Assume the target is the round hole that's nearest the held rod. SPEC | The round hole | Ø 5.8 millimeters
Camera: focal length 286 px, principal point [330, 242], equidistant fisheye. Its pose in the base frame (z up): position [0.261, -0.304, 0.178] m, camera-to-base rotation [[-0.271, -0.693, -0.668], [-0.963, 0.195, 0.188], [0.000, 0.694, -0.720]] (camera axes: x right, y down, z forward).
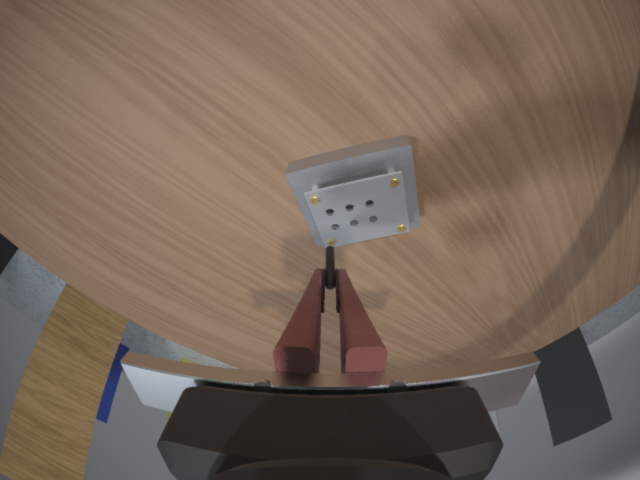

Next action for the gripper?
It's lined up and straight, so guide it straight in.
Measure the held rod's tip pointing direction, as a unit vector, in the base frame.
[0.00, 0.00, -1.00]
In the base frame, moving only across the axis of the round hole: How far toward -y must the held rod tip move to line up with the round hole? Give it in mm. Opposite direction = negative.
-0.1
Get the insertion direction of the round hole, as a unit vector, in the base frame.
[0.00, 0.00, -1.00]
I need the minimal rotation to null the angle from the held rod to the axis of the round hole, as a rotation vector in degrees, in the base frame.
[0, 0, 0]
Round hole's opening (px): [330, 212]
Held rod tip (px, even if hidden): [330, 248]
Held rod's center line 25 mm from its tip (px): [330, 283]
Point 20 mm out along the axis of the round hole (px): [330, 232]
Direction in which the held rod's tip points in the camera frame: [-0.01, -0.69, 0.72]
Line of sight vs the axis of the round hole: 37.9°
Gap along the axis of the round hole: 33.2 mm
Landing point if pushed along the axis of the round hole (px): [330, 212]
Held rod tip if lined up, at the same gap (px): [330, 248]
